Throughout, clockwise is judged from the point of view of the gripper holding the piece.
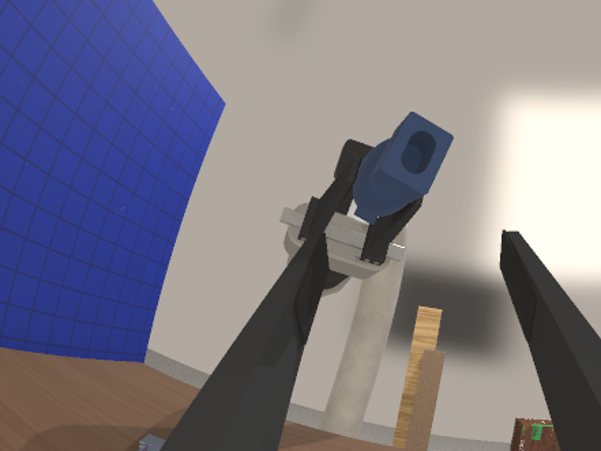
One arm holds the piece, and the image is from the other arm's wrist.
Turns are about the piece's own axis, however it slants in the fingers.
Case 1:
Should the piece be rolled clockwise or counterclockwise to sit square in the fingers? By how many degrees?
10° clockwise
